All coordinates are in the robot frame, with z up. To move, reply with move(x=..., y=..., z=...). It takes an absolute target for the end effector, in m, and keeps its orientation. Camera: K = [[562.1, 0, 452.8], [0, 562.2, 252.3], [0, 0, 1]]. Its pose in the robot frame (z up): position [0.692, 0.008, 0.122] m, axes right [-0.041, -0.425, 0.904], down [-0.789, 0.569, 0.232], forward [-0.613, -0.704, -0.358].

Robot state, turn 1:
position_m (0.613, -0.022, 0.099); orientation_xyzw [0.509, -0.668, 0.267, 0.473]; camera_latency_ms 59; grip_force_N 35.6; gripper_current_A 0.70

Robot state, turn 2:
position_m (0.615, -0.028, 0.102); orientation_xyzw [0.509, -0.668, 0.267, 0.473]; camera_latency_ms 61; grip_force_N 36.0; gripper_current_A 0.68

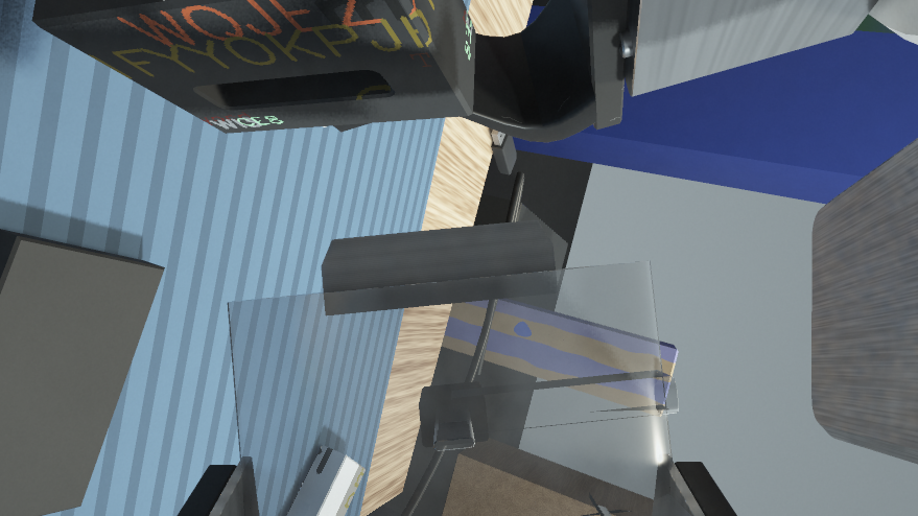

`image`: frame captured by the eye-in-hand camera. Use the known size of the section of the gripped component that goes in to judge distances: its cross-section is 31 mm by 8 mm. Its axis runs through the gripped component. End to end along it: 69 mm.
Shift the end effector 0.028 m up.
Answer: move(x=0.615, y=-0.028, z=0.130)

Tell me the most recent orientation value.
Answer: [0.509, -0.668, 0.267, 0.473]

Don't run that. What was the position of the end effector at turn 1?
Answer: (0.613, -0.022, 0.099)
